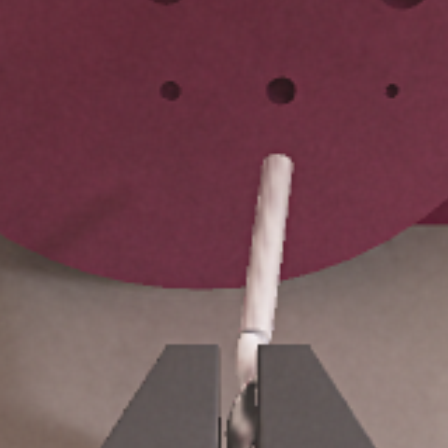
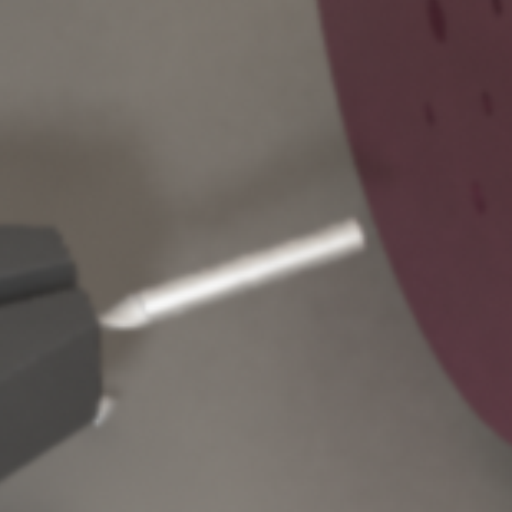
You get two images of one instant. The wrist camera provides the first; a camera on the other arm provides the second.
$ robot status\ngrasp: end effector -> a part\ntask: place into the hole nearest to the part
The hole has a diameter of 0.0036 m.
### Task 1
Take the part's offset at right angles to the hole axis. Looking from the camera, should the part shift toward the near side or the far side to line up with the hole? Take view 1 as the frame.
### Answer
Near side

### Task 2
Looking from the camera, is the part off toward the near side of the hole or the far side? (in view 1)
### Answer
Far side

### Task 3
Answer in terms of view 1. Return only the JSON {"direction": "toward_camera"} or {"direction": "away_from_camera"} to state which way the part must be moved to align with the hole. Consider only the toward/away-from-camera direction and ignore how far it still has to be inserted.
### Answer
{"direction": "toward_camera"}

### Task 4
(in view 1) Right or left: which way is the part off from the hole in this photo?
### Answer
It's off to the left.

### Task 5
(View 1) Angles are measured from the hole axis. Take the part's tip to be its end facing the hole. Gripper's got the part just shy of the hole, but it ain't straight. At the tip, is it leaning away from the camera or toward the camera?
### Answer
Toward

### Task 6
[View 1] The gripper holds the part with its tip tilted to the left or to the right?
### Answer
The tip is tilted to the right.

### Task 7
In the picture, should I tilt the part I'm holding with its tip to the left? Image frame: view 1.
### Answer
Yes

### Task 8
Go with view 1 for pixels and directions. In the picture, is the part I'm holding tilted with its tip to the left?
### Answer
No
